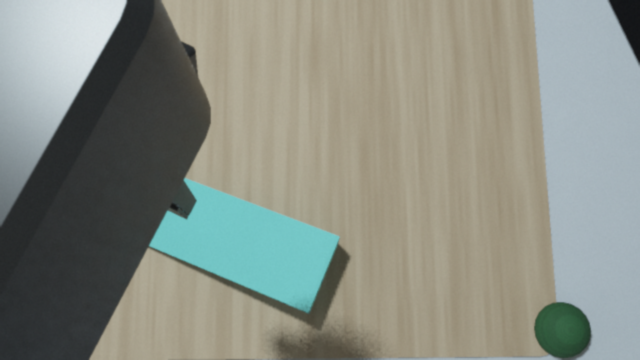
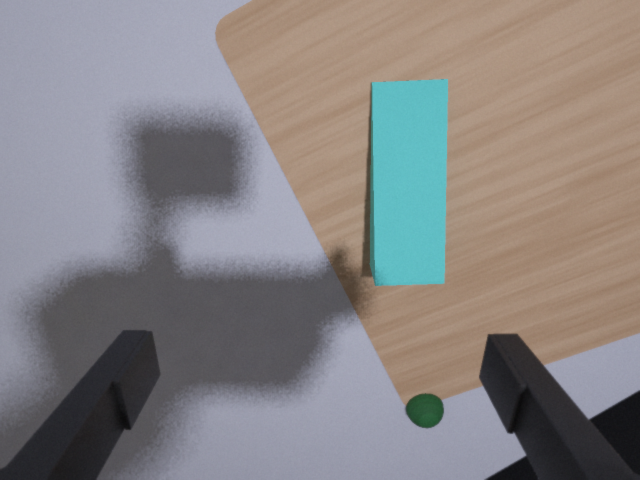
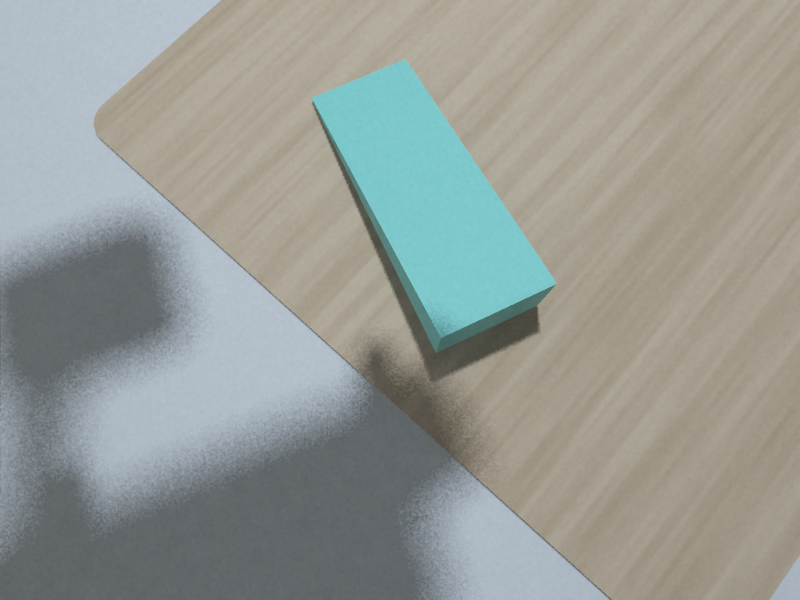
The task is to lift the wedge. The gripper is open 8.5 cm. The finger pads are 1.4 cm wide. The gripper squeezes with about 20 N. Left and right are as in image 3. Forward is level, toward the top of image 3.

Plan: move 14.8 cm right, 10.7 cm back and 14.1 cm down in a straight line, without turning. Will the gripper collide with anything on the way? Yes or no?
No
